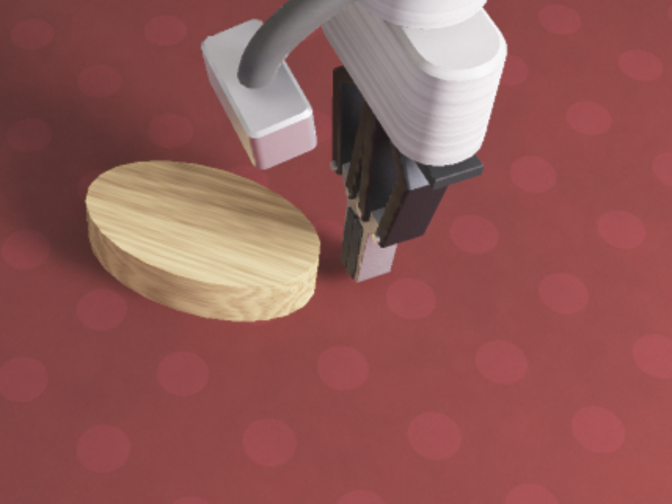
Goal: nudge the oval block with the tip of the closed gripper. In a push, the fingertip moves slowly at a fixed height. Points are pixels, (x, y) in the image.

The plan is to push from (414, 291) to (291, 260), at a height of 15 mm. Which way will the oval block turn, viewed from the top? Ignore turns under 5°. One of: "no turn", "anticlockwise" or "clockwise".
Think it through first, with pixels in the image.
In the image, it goes mostly left.
The center of mass is at (201, 239).
The push's line passes through the center of mass.
Pushing left, through the center of mass, slides it with almost no turn.
Answer: no turn
